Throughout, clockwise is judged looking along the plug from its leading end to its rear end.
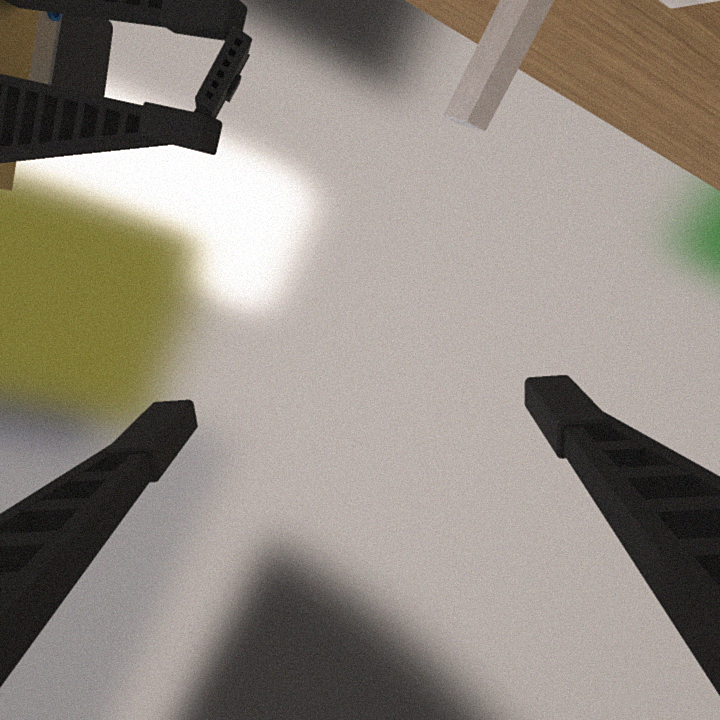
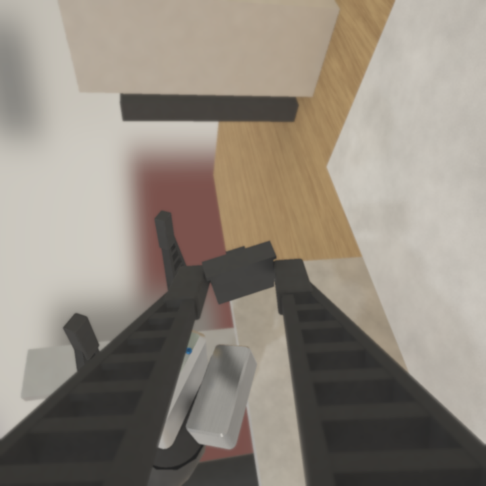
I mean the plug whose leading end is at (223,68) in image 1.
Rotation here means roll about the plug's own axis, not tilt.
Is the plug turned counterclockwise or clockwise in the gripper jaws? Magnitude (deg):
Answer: clockwise, 16°
